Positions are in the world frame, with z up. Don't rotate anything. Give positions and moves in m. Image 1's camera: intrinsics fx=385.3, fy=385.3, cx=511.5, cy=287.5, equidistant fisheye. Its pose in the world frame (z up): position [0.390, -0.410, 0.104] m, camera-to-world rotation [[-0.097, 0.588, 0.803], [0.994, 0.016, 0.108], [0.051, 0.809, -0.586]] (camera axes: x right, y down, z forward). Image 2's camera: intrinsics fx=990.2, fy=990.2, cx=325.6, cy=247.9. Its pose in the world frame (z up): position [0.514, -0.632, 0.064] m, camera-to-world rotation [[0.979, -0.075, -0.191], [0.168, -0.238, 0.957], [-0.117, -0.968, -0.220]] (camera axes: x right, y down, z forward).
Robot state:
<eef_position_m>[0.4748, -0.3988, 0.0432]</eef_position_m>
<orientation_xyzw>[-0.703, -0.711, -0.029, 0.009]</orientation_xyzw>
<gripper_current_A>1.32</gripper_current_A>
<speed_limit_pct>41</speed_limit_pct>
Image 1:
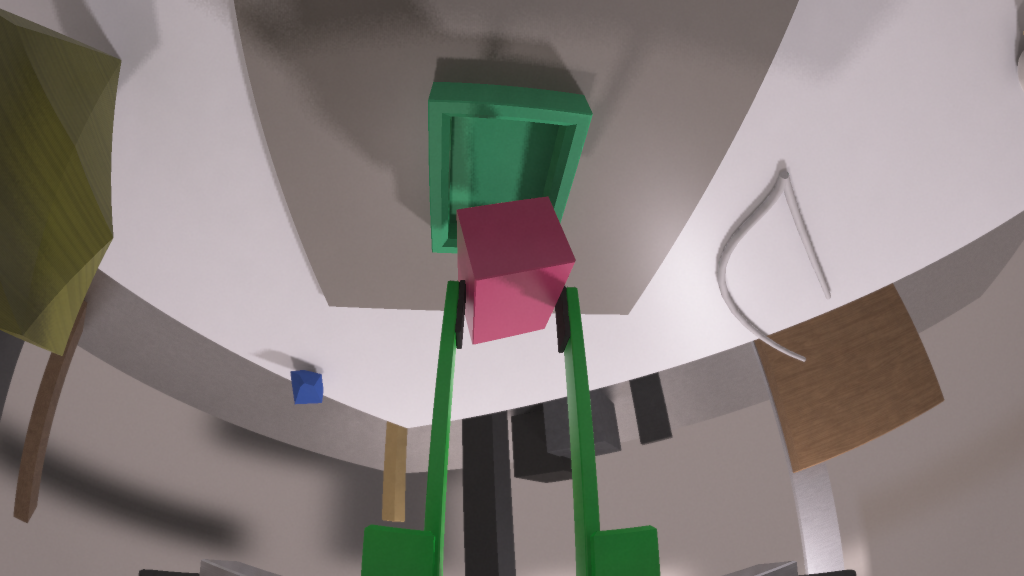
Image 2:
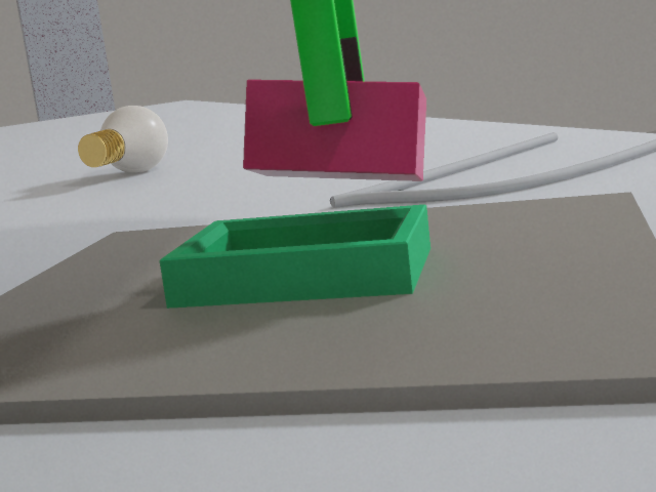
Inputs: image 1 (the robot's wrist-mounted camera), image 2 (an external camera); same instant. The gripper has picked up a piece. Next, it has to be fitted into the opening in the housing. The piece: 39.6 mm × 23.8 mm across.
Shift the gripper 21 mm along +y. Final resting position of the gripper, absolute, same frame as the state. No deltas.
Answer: [0.4748, -0.3778, 0.0432]
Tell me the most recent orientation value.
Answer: [-0.703, -0.711, -0.029, 0.009]
